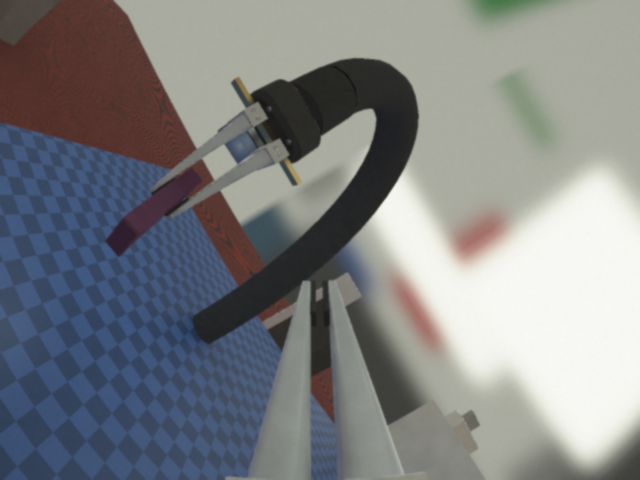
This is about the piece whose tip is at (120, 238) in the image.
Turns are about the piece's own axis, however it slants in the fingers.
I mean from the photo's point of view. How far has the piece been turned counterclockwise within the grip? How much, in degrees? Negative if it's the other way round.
+9
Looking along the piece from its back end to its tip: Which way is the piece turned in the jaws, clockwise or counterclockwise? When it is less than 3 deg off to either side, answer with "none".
Clockwise
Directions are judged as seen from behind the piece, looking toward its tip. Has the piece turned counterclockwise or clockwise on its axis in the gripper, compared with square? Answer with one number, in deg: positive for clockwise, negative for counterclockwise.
+9
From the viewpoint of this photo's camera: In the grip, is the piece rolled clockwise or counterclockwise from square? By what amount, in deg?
9 deg counterclockwise
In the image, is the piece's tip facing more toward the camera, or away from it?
Toward
